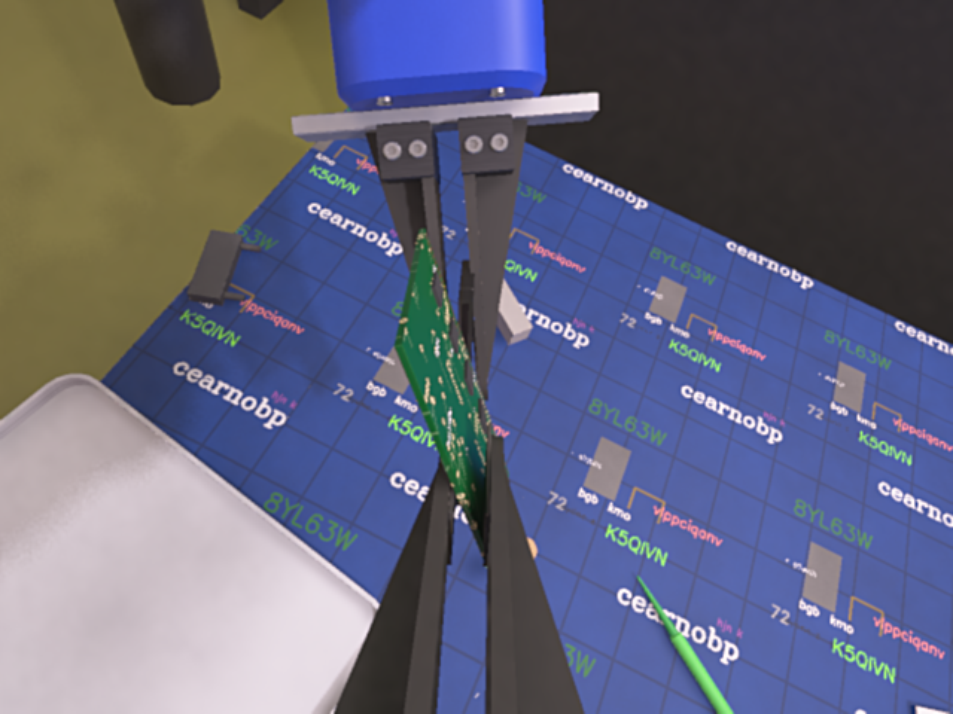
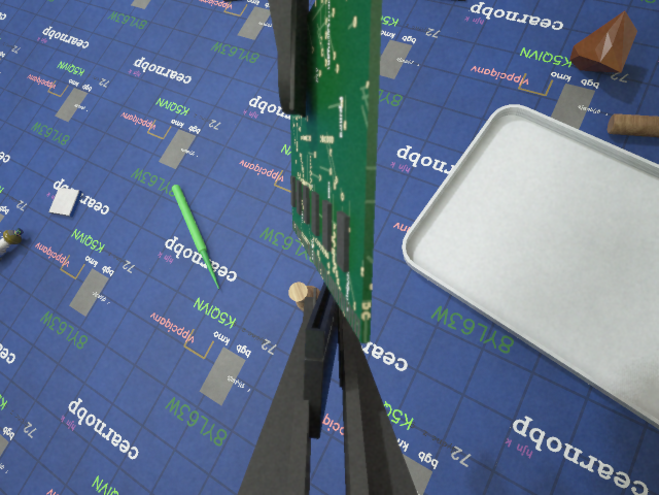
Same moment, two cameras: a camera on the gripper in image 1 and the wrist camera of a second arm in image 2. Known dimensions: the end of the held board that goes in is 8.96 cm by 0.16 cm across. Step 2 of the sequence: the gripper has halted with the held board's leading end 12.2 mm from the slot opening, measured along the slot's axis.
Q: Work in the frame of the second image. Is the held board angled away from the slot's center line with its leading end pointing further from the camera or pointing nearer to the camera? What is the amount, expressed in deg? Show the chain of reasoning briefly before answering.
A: Leading end at [316, 264]
50 mm back along its center line: [316, 65]
If it were straight, that would be at [324, 68]
The difference has a component of 2.4 px nearer to the camera
At about 0.89 px/mm, that's 2.4 / 0.89 = 2.7 mm
Its back end leans asin(2.7 / 50) = 3° that way, so its leading end points further from the camera
=> 3° further

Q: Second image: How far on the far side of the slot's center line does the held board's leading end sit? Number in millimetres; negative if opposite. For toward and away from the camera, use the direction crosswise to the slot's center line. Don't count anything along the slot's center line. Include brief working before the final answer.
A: The second image: leading end at [316, 264], slot at [332, 276]
The first image: leading end at [469, 365], slot at [462, 415]
Let g be the gap along the axis, d the offset away from the second image's camera, and s the offset to the right in the second image
s ≈ -5.1 mm
In the second image it looks 3.1 mm out along the axis: 0.96 g + 0.28 d + 0.01 s = 3.1
In the first image it looks -15.6 mm out along the axis: 0.64 g + 0.76 d + 0.1 s = -15.6
Solving: g = 12.0 mm, d = -30.0 mm
=> -30.0

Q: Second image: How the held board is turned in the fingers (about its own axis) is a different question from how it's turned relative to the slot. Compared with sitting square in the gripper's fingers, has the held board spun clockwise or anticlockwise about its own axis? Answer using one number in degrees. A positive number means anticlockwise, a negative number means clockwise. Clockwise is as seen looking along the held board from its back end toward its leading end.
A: 18

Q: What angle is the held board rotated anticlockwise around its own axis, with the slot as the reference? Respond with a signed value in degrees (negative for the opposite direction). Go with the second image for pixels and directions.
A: 18

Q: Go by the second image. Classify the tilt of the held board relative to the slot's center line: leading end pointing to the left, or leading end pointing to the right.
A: right

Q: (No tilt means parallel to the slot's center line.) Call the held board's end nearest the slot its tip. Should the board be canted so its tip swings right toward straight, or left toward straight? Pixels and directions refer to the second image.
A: Left
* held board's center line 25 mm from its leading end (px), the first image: [469, 413]
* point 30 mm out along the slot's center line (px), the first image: [458, 478]
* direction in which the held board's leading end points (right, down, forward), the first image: [-0.01, -0.51, 0.86]
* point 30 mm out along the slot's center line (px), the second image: [336, 190]
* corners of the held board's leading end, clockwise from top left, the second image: [293, 230], [297, 230], [366, 337], [357, 338]
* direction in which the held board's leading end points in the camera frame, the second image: [-0.01, 0.96, 0.27]
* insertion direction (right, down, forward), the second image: [-0.04, 0.98, 0.21]
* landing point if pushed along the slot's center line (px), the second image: [315, 306]
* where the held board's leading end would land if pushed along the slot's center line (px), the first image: [470, 343]
